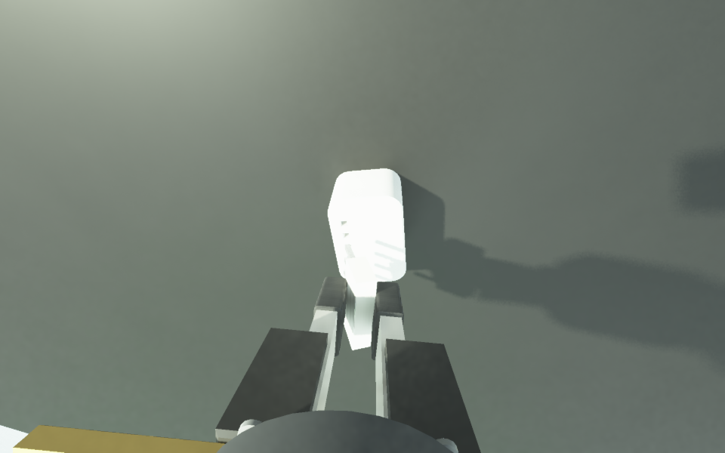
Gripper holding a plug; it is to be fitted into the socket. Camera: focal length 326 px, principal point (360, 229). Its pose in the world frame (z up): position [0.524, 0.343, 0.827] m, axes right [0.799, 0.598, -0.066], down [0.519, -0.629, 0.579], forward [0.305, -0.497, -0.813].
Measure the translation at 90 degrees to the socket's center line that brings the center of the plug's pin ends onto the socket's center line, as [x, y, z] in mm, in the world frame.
[-1.6, 1.7, 0.0]

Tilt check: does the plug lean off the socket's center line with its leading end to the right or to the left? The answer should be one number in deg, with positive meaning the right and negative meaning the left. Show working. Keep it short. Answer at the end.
Leading end at (346, 271)
30 mm back along its center line: (362, 314)
If it were straight, that would be at (339, 318)
The difference has a component of 22.7 px to the right
At about 2.26 px/mm, that's 22.7 / 2.26 = 10.0 mm
Its rear end leans asin(10.0 / 30) = 19° that way, so its leading end points to the left
Final answer: -19

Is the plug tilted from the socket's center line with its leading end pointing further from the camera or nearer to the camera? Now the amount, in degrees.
further, 5°

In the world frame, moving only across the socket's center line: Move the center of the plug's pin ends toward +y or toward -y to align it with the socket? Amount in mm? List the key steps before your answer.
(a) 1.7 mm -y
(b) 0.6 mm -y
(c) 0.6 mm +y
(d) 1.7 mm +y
Move to the right ≈ -0.6 mm, along [0.87, 0.48, 0.00]
Move further from the camera ≈ -2.3 mm, along [0.48, -0.87, 0.00]
y: -0.6 × 0.48 + -2.3 × -0.87 = 1.7 mm
Final answer: d

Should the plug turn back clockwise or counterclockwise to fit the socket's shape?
counterclockwise

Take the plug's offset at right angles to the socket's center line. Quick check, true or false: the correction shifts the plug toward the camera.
True

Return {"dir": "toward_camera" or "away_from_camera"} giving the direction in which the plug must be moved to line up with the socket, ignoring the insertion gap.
{"dir": "toward_camera"}

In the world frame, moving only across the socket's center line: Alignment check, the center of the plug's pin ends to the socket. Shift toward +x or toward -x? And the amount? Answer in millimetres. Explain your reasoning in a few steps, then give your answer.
Move to the right ≈ -0.6 mm, along [0.87, 0.48, 0.00]
Move further from the camera ≈ -2.3 mm, along [0.48, -0.87, 0.00]
x: -0.6 × 0.87 + -2.3 × 0.48 = -1.6 mm
Final answer: -x, 1.6 mm

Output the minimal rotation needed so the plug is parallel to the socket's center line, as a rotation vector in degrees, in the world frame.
[14, -15, 0]
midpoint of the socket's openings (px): (348, 247)
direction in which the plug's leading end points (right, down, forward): [-0.28, -0.52, 0.80]
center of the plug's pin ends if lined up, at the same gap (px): (345, 268)
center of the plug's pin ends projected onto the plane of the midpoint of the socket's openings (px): (349, 250)
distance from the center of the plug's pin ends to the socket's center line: 2.3 mm
